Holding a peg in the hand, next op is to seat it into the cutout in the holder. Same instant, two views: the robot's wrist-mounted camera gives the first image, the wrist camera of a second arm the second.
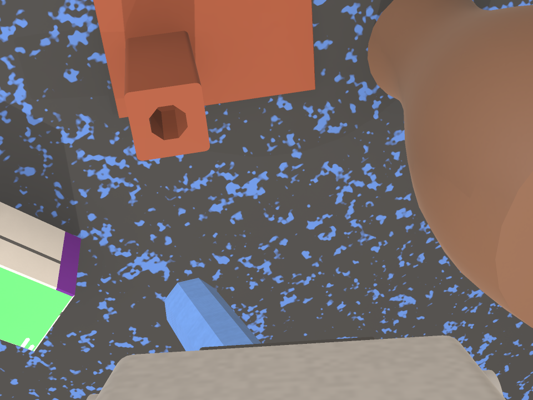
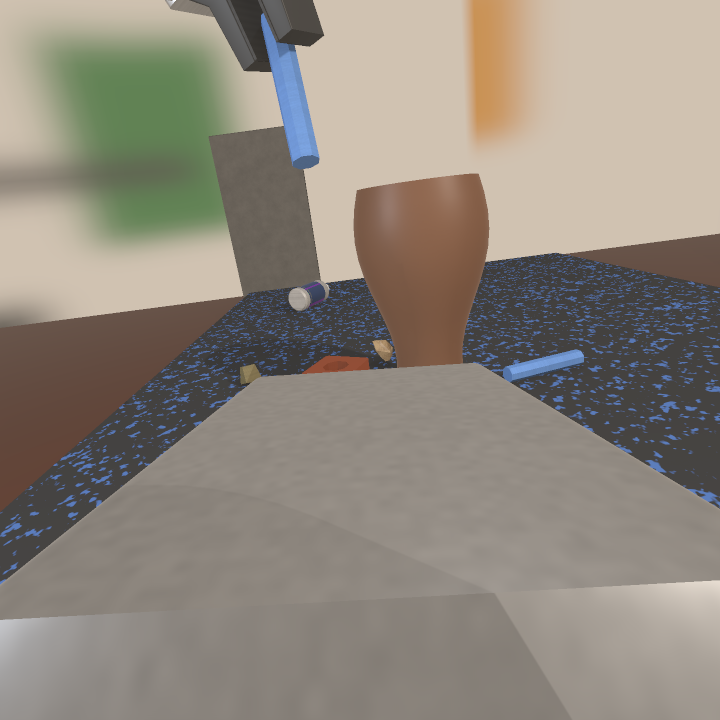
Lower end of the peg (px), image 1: [190, 303]
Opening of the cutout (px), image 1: [168, 122]
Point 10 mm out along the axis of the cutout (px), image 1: [170, 137]
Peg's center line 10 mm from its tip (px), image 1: [206, 325]
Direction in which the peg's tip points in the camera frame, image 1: [-0.39, -0.25, 0.89]
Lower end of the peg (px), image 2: [306, 162]
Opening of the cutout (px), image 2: [335, 365]
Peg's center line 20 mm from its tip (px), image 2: [294, 110]
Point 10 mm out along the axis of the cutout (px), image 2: [332, 344]
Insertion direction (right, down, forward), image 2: [0.13, 0.94, 0.33]
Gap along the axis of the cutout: 83 mm
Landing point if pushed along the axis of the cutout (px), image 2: [337, 365]
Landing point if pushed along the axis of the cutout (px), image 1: [169, 125]

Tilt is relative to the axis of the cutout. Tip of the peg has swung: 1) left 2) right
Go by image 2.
2

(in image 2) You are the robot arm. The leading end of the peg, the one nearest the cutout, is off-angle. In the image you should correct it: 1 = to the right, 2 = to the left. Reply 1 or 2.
2

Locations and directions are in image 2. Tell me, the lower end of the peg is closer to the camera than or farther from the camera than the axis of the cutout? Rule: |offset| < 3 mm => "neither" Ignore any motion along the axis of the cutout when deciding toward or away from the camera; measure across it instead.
neither

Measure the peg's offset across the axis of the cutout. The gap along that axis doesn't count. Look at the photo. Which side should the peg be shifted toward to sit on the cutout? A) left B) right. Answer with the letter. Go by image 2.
A

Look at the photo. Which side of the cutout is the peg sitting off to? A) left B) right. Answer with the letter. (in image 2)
B

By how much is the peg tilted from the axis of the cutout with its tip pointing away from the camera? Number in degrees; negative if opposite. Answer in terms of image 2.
-19

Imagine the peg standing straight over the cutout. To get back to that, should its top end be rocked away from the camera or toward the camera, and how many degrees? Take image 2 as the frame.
Toward the camera, 19 degrees.
